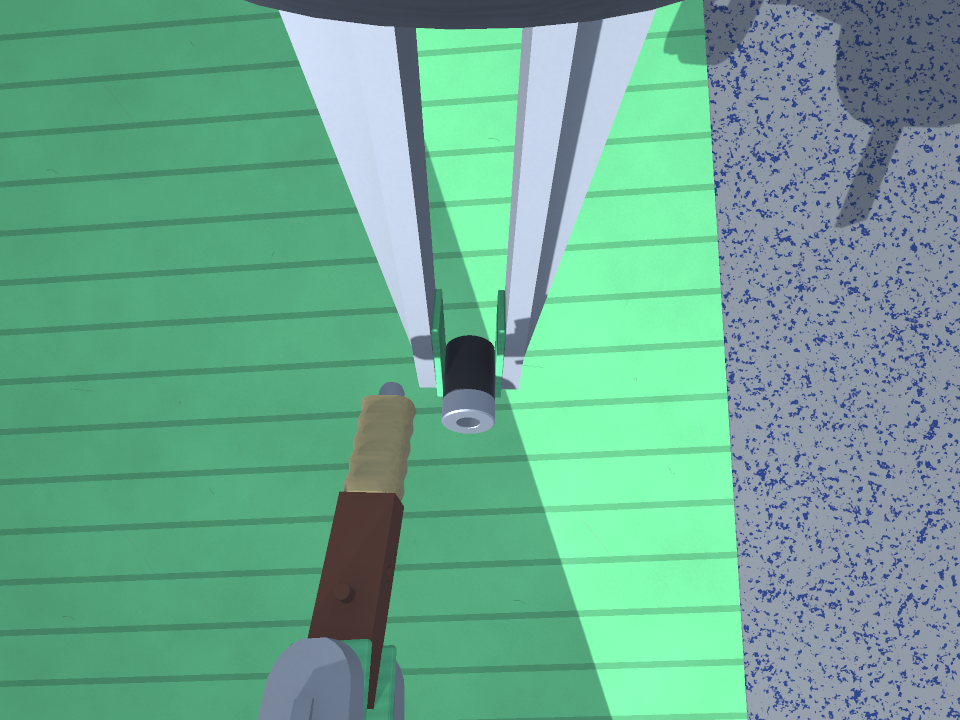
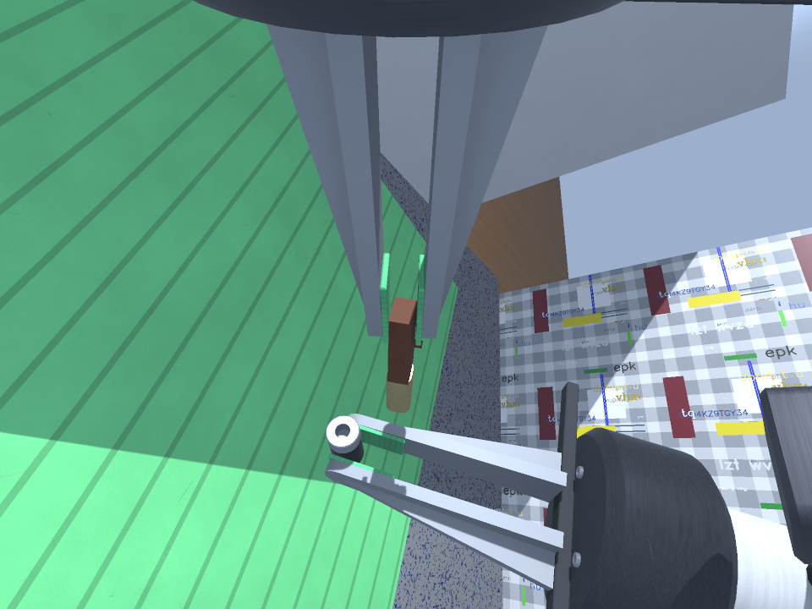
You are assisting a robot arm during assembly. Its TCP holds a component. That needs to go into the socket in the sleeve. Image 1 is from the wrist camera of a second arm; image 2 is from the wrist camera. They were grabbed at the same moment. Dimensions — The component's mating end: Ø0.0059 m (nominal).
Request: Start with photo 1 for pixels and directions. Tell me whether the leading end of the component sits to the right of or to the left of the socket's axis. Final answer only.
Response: Left
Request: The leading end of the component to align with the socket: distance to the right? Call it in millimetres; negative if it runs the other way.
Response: 19
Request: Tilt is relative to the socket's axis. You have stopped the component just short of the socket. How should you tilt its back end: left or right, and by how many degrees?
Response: Right, 3°
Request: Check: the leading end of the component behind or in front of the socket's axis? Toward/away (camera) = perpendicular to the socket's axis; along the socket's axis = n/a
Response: In front
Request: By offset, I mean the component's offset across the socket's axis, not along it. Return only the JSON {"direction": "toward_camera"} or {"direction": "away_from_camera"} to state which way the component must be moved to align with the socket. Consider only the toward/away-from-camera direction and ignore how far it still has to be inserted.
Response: {"direction": "away_from_camera"}
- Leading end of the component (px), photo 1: (393, 386)
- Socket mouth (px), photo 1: (468, 422)
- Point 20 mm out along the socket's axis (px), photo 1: (466, 496)
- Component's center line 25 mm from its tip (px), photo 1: (374, 489)
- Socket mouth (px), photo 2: (342, 430)
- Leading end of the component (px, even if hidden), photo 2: (398, 406)
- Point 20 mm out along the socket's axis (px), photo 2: (336, 408)
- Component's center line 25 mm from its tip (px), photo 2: (400, 374)
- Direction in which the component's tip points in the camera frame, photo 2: [-0.03, 0.68, 0.73]
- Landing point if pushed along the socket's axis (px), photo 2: (398, 406)
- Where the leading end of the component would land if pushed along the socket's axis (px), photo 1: (393, 385)
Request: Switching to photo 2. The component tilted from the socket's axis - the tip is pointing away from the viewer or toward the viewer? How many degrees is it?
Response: 2° toward
